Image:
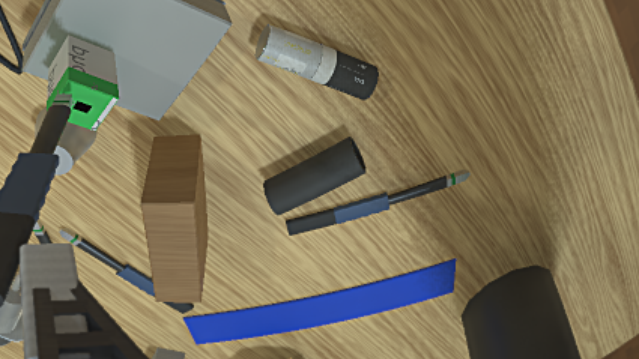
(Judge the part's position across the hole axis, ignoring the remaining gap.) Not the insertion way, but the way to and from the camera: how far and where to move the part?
6.9 mm farther from the camera
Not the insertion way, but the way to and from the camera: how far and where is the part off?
6.9 mm too close to the camera
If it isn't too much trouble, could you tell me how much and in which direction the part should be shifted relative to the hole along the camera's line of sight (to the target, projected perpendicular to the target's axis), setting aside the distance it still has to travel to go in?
6.9 mm away from the camera
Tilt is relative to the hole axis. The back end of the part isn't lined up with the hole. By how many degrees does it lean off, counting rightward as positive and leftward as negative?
-8°
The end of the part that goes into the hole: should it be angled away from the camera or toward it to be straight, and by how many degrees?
Toward the camera, 19°
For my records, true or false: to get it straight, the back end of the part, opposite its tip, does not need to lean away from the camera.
False
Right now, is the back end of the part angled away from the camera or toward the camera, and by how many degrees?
Toward the camera, 19 degrees
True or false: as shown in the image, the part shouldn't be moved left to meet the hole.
True
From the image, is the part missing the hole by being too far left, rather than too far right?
Yes
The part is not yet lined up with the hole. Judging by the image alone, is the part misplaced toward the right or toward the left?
Toward the left
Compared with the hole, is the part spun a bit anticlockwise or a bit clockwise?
anticlockwise
